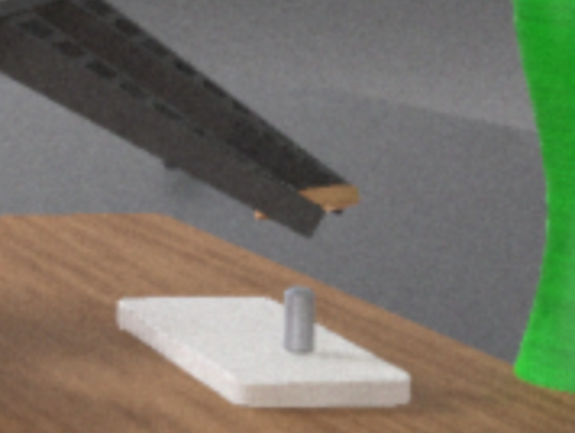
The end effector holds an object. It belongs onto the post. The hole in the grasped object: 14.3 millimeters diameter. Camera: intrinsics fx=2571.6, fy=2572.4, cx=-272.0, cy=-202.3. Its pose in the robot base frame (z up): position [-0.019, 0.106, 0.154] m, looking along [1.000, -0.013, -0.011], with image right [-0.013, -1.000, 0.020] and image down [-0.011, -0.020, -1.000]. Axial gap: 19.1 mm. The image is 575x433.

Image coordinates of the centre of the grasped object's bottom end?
(308, 210)
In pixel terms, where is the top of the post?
(300, 288)
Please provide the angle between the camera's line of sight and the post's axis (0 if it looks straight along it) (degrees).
79.1°
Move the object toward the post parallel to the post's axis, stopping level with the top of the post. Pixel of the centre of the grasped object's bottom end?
(306, 283)
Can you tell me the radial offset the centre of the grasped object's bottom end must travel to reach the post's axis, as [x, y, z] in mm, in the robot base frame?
[-7.1, 3.4, 0.0]
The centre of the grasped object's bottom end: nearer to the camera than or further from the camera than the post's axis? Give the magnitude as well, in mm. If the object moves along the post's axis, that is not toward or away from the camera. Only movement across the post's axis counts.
Unclear from this view: somewhere between 1 mm further and 20 mm further. A closer look or another angle would help.
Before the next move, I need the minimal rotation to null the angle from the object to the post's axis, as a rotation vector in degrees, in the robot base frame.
[9, -16, 0]
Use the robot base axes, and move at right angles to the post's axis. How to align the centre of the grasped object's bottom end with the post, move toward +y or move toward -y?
+y
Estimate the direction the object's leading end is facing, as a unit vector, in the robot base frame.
[-0.28, -0.15, -0.95]
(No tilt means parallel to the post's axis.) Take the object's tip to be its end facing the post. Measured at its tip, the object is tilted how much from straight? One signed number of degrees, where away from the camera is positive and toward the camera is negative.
-14.0°
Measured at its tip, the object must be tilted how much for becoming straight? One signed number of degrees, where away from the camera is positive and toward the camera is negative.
+14.0°
